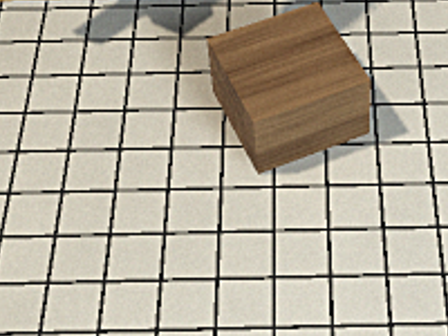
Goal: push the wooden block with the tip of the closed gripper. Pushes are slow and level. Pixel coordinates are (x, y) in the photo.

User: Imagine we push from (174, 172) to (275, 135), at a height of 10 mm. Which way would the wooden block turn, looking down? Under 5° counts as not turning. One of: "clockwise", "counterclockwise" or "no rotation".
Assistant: counterclockwise

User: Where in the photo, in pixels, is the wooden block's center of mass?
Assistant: (288, 86)
